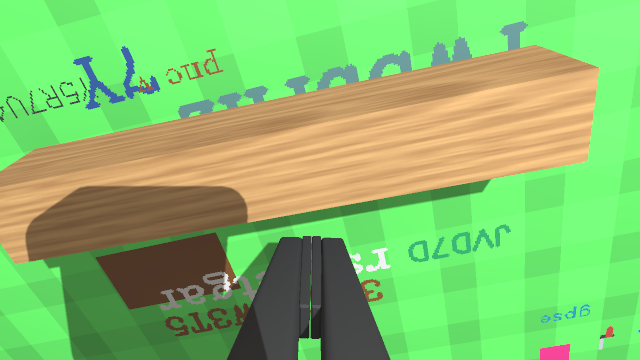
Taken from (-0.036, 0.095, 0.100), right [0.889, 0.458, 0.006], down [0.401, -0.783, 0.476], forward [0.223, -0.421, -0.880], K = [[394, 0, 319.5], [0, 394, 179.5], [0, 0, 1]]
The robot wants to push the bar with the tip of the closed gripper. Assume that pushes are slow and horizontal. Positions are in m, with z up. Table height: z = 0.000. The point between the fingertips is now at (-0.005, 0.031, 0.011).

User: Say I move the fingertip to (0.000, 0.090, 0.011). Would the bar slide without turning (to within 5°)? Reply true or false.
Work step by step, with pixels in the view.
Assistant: The push goes from (311, 250) to (449, 73).
In the view, it goes mostly up.
The center of mass is at (275, 154).
The push's line passes right of the center of mass.
Pushing up, right of the center of mass, turns it counterclockwise.
Answer: false

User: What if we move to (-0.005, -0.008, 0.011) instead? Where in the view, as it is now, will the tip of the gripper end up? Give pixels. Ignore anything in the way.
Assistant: (258, 334)

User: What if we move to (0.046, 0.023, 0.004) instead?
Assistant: (437, 308)

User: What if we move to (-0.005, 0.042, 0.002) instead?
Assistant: (329, 202)
